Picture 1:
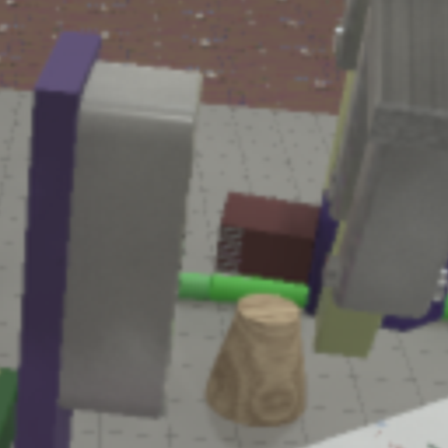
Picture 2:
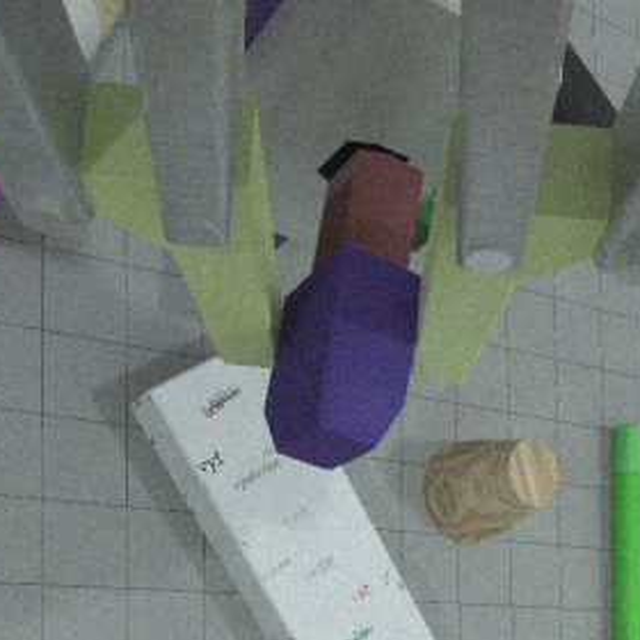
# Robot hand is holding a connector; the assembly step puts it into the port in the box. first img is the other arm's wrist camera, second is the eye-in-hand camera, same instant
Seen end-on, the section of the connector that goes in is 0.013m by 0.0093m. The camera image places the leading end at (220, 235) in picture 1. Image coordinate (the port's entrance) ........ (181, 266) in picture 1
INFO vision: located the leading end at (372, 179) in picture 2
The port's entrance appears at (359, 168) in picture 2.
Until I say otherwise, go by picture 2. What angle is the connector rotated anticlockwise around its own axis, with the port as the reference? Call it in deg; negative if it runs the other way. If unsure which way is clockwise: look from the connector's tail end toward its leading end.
2.5
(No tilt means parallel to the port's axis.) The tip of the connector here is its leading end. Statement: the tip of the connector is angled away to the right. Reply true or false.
true
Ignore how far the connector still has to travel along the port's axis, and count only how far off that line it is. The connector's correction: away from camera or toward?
Away from the camera.
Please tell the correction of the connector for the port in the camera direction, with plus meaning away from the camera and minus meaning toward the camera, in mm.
+7.8 mm
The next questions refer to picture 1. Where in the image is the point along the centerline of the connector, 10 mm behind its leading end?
(277, 245)
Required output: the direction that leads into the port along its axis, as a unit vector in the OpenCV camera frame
[-0.99, -0.12, 0.04]
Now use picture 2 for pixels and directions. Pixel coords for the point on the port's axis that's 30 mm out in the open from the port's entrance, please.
(343, 363)
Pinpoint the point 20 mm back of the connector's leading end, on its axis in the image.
(348, 311)
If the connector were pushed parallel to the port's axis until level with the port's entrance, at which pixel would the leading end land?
(375, 137)
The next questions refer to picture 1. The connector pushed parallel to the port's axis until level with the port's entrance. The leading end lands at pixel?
(184, 231)
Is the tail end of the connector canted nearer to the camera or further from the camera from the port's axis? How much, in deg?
5.4 degrees nearer
